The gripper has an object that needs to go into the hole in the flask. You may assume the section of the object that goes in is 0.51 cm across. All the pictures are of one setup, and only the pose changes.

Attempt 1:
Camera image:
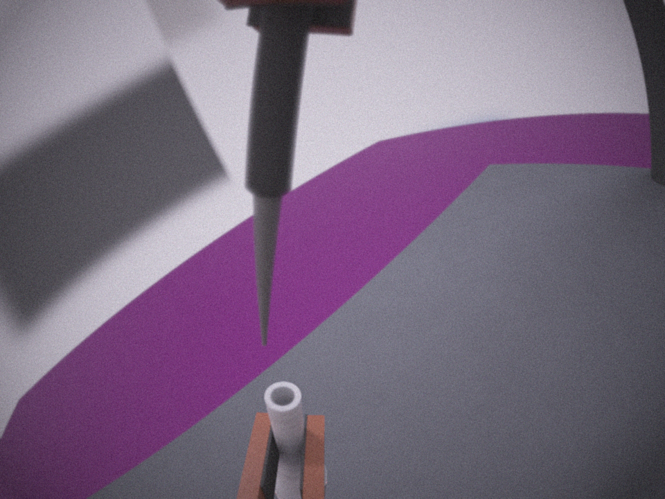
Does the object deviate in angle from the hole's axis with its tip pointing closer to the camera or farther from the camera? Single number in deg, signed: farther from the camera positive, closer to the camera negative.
-0.8
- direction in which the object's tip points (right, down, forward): [-0.12, 0.90, 0.41]

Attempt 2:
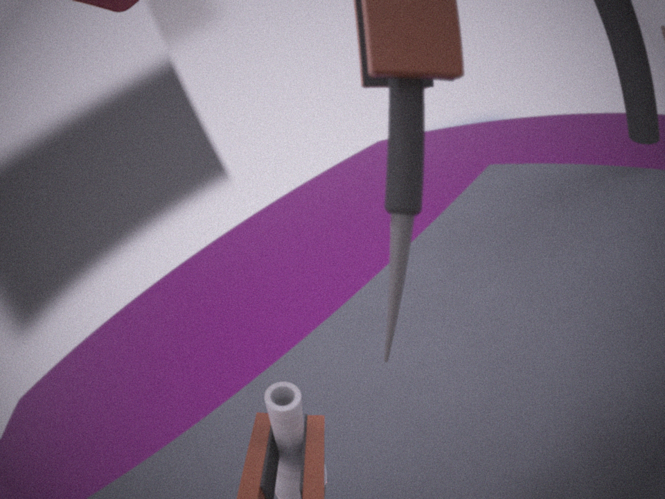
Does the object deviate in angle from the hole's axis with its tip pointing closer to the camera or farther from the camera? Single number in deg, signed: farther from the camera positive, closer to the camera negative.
-18.7
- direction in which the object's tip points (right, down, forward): [-0.06, 0.99, 0.14]

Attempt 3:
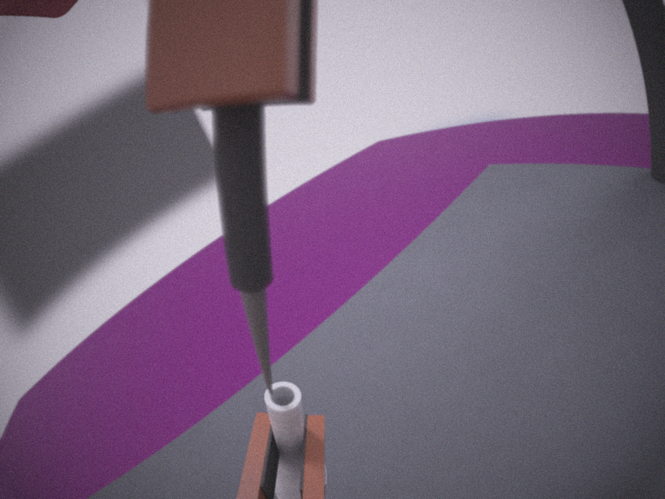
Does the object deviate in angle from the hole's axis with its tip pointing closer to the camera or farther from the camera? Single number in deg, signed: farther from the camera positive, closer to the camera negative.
0.0
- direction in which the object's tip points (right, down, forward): [-0.02, 0.89, 0.45]

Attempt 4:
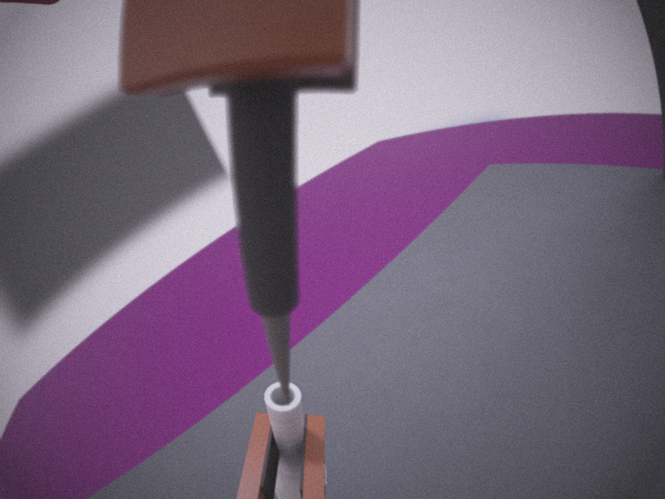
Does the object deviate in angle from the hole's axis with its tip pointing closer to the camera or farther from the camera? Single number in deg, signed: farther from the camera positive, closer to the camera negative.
+5.8
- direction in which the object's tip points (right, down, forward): [-0.03, 0.84, 0.54]
